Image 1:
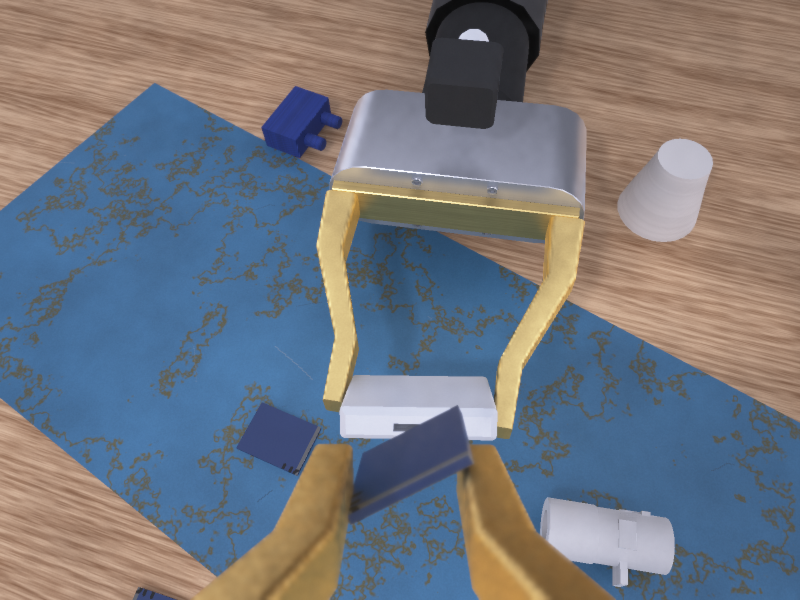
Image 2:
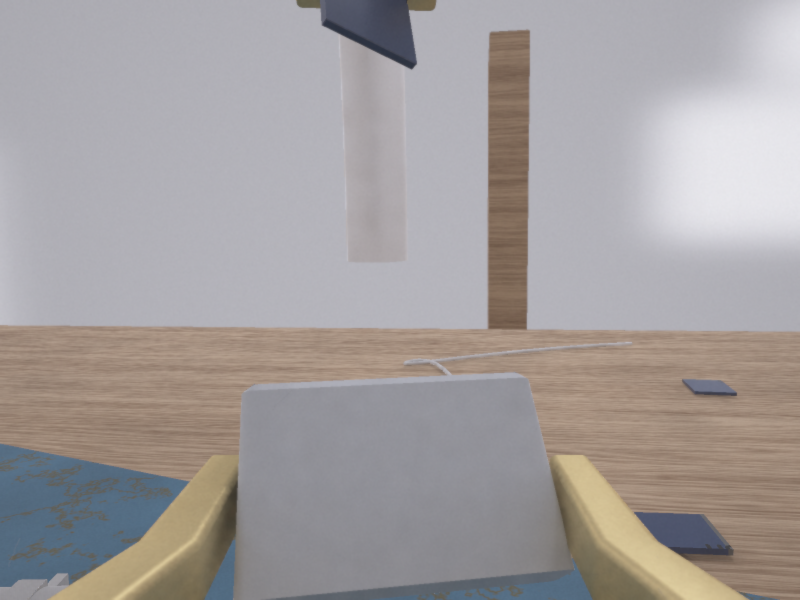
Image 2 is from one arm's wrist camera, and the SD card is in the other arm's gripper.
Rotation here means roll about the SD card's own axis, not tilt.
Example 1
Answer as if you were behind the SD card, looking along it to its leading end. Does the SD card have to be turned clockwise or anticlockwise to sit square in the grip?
Clockwise
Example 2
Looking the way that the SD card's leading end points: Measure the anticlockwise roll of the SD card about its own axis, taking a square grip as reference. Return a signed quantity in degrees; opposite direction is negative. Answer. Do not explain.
27.9
